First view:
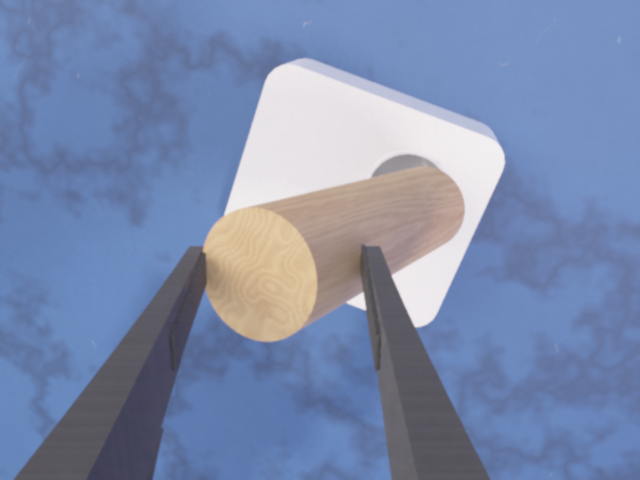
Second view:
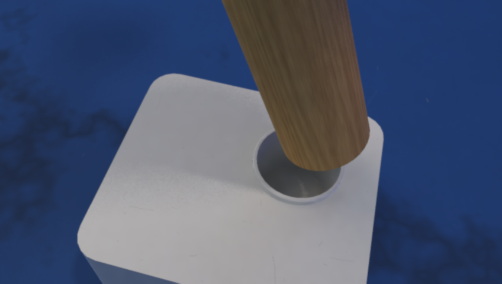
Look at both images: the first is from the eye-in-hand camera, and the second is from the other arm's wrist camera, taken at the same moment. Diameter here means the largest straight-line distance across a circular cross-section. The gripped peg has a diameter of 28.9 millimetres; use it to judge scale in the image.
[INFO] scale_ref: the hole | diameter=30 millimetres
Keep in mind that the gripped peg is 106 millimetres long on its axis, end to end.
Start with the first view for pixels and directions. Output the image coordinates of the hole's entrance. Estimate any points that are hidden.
[407, 193]
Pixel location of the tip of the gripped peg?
[424, 207]
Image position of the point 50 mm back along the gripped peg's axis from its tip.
[365, 231]
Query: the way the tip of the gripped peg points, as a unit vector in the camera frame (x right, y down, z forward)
[0.47, -0.18, 0.87]
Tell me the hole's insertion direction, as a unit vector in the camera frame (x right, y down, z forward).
[0.16, -0.32, 0.93]
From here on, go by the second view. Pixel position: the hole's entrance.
[298, 160]
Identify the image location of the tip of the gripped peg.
[324, 134]
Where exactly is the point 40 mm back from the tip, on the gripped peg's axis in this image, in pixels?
[297, 40]
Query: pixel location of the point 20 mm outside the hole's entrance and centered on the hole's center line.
[306, 126]
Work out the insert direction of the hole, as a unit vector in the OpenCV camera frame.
[-0.04, 0.57, 0.82]
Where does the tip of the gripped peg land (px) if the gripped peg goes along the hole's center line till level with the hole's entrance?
[317, 160]
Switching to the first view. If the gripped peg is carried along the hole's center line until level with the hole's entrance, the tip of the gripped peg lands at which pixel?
[424, 196]
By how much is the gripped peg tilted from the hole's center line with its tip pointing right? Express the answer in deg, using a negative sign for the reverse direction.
19
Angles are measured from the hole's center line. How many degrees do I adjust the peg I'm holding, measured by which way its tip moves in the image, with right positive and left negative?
-19°
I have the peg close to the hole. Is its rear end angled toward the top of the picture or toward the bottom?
Top
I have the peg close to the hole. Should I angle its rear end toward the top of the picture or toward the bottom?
Bottom
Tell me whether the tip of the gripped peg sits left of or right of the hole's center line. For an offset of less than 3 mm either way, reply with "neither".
right
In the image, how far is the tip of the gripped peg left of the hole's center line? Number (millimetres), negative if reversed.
-6.4
